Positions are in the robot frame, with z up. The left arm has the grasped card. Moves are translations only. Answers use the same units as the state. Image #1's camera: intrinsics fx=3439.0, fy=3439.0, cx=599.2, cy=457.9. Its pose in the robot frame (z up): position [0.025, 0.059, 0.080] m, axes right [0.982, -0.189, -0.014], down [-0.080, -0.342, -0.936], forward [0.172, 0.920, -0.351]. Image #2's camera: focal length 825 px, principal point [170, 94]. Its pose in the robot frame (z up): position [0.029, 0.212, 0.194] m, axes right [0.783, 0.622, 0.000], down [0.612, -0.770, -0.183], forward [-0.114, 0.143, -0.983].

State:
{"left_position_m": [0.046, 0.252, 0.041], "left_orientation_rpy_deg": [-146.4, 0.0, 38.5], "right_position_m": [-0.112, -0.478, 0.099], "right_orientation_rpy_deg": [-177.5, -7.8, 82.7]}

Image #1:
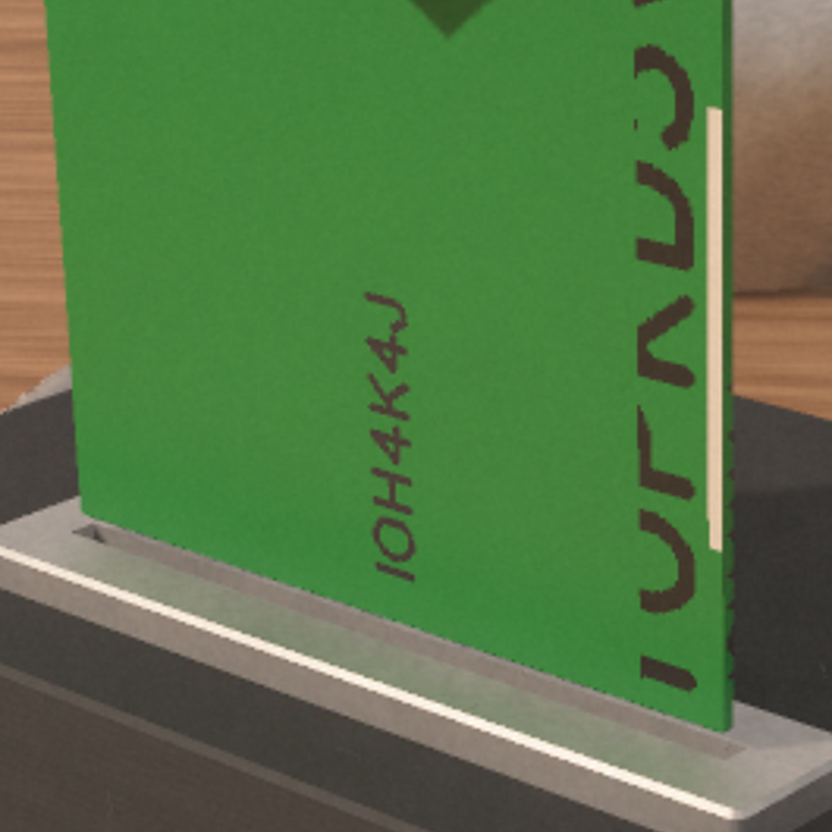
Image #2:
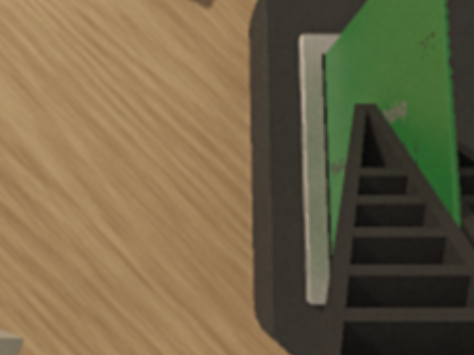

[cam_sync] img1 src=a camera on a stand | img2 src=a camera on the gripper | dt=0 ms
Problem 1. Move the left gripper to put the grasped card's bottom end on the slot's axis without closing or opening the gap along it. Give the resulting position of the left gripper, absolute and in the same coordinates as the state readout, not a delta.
[0.046, 0.252, 0.041]
